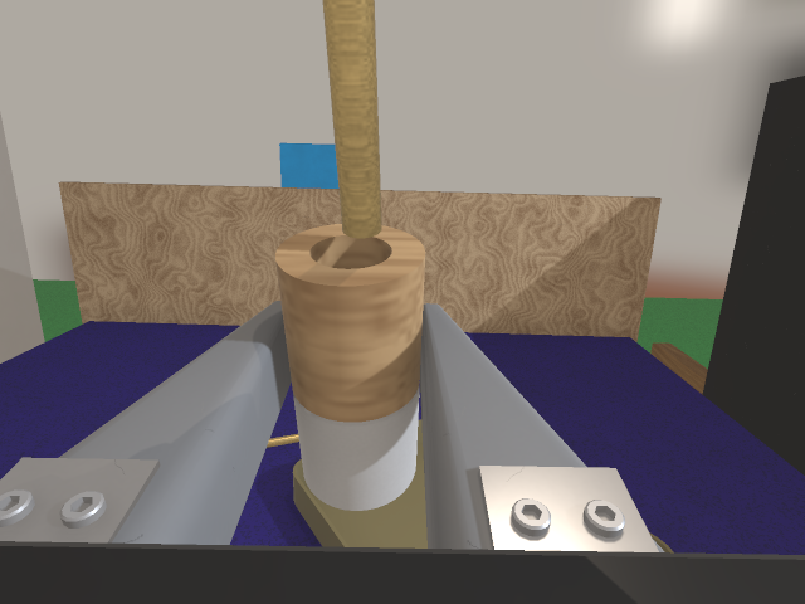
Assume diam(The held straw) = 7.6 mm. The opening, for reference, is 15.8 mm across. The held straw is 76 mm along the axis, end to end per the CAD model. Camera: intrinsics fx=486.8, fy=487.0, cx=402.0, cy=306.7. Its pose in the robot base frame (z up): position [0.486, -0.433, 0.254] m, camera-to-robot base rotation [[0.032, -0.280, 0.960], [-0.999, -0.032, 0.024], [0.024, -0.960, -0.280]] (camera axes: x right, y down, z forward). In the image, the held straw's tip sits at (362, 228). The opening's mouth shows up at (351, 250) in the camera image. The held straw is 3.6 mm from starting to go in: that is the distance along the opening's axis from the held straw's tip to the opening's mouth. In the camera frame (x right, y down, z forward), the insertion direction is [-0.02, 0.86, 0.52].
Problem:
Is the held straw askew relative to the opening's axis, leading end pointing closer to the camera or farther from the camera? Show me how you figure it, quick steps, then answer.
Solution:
If it were straight, the held straw would be seen about 68° from end-on
It's seen about 63° from end-on
Its back end leans 68 - 63 = 5° closer to the camera, so its leading end points farther from the camera
Final answer: Farther

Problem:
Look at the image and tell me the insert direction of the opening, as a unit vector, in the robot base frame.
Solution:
[0.26, 0.00, -0.97]

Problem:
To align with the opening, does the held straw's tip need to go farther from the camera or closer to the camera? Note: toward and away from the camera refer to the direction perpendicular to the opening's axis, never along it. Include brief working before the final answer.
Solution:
Leading end at (362, 228), opening at (351, 250)
Gap along the axis ≈ 3.6 mm
Pushed straight in, it lands at (362, 246)
Its miss has a component of 4.2 px farther from the camera
Scale that way ≈ 2.13 px/mm
Offset = 4.2 / 2.13 = 2.0 mm
Final answer: Closer

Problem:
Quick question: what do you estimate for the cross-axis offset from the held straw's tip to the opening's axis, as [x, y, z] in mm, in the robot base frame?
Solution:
[-2.2, 2.0, -0.6]

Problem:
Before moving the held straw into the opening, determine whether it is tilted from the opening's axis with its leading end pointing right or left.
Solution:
Right

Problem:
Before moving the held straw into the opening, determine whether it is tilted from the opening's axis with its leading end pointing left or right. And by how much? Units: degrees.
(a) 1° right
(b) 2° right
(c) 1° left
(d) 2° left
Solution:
b
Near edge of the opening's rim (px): (351, 268)
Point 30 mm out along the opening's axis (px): (343, 79)
